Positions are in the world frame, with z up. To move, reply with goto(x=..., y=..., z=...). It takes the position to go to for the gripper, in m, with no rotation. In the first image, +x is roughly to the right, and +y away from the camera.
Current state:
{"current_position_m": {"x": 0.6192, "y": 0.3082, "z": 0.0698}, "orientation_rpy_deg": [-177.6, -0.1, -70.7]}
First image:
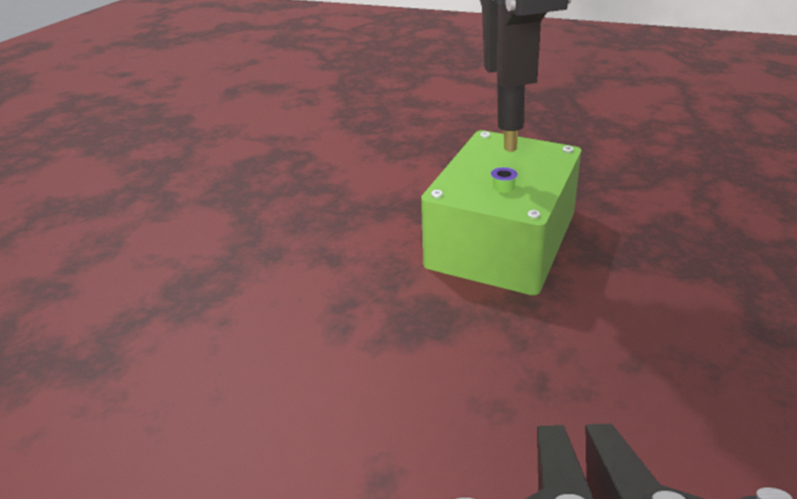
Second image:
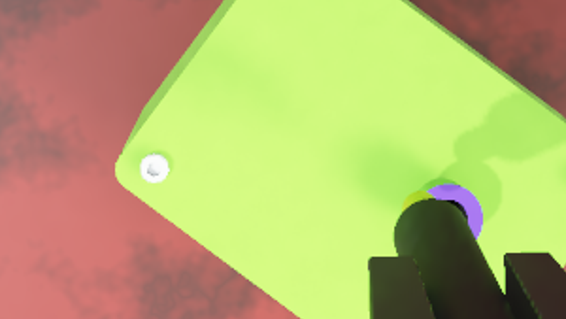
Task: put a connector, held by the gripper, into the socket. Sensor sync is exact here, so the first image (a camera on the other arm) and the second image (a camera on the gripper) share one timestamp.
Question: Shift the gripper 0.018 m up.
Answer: goto(x=0.6192, y=0.3082, z=0.0878)

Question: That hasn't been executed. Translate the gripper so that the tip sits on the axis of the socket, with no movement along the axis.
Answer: goto(x=0.6168, y=0.3016, z=0.0698)

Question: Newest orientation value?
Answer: [-177.6, -0.1, -70.7]
